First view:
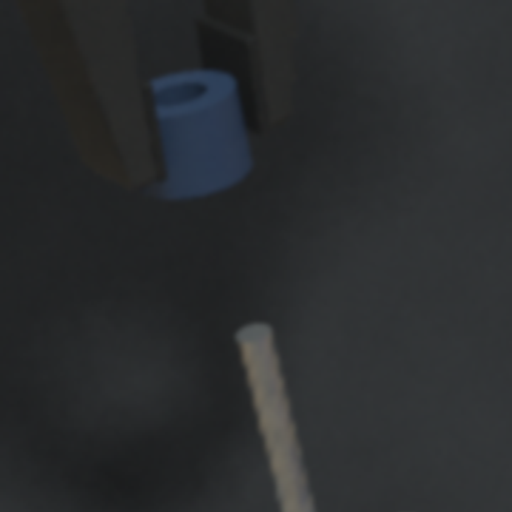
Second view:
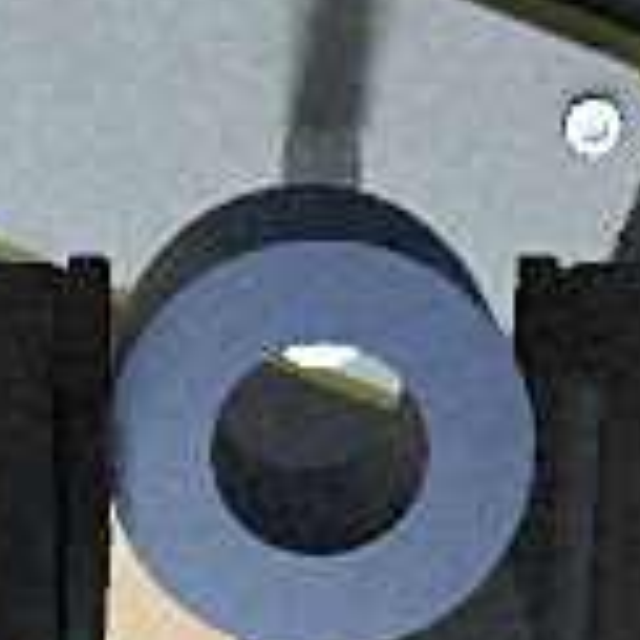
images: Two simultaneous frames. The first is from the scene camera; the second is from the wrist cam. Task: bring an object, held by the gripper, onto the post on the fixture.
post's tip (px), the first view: [253, 333]
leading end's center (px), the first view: [195, 175]
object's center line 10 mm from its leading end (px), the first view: [183, 120]
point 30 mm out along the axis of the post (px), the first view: [214, 177]
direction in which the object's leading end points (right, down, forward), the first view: [0.19, 0.86, 0.47]
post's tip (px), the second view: [320, 318]
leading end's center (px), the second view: [304, 373]
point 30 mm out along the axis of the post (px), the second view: [320, 462]
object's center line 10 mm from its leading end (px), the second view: [314, 424]
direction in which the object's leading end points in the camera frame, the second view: [0.00, -0.26, 0.96]
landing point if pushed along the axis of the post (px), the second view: [307, 245]
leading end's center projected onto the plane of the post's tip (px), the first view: [234, 328]
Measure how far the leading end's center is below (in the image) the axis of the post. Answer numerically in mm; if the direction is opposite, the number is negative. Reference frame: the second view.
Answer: -4.5
